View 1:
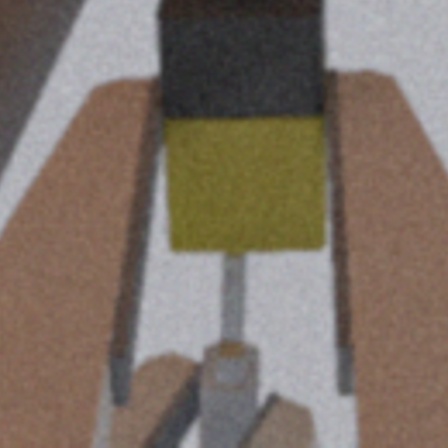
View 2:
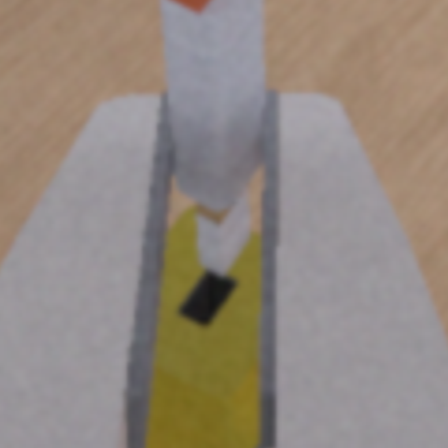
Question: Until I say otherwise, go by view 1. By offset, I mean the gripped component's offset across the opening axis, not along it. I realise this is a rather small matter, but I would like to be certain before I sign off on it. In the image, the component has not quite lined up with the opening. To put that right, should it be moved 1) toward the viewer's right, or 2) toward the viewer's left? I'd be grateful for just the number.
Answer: 1
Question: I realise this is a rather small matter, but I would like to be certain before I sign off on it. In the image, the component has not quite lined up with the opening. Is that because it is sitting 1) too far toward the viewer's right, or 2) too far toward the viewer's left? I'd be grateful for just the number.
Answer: 2
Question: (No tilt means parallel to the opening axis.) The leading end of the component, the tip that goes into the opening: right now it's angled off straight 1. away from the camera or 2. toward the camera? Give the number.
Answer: 1
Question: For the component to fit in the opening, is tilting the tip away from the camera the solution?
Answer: No
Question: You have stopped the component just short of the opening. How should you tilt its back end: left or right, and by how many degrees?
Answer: Right, 4°
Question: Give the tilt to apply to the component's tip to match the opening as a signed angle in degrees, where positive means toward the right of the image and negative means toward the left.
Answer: -4°
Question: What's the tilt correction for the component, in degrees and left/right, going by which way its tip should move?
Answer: 4° left
